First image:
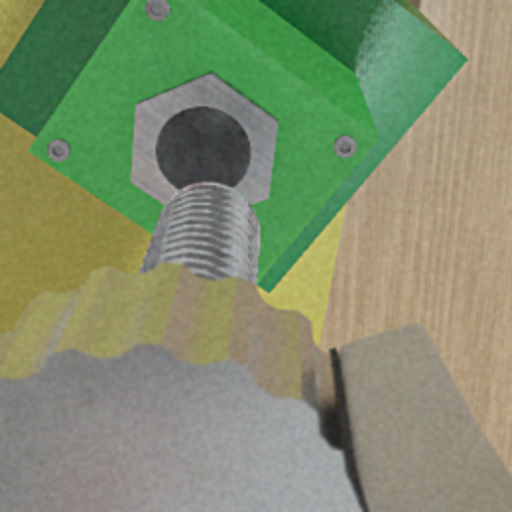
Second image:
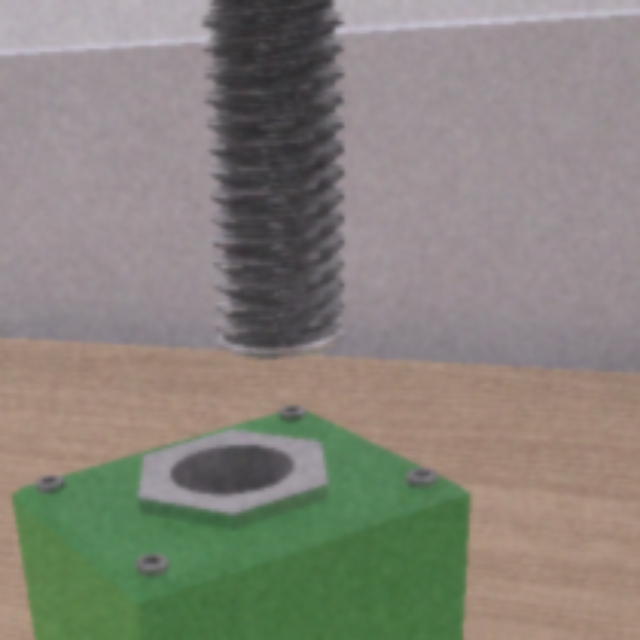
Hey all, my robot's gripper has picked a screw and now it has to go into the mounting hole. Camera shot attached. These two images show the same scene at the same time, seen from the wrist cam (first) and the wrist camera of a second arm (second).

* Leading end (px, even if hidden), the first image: [209, 227]
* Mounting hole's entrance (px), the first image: [203, 152]
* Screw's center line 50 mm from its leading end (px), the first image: [178, 377]
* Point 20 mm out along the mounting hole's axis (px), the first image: [193, 186]
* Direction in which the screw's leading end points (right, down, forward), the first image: [0.01, -0.35, 0.94]
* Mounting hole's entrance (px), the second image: [231, 468]
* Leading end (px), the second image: [280, 339]
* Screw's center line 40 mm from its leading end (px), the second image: [272, 50]
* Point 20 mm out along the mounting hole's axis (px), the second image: [225, 349]
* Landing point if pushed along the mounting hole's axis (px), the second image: [284, 466]
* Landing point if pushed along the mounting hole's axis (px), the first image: [217, 188]

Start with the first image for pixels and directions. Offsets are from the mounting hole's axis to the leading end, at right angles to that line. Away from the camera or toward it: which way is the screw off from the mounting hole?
away

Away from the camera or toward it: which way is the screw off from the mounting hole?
away
